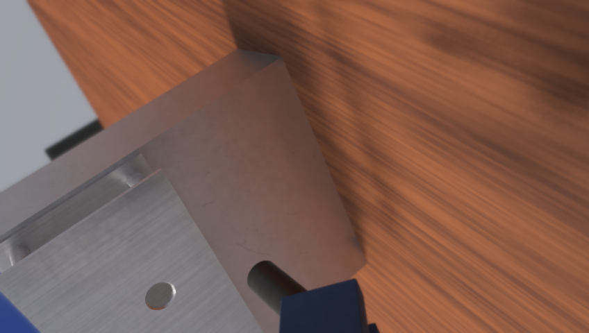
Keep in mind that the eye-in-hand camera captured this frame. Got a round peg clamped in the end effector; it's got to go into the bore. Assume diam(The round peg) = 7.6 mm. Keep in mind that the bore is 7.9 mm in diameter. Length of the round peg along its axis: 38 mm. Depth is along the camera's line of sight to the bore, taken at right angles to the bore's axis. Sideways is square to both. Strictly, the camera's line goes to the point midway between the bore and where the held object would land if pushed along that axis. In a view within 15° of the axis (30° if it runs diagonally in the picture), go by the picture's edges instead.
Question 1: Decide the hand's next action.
Move the round peg 21.1 mm left and 11.4 mm to the far side. Then guide it straight in.
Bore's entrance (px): (160, 295)
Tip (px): (262, 276)
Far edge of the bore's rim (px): (168, 303)
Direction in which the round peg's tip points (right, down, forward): [-0.55, -0.26, 0.79]
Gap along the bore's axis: 37.0 mm
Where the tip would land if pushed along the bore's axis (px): (196, 218)
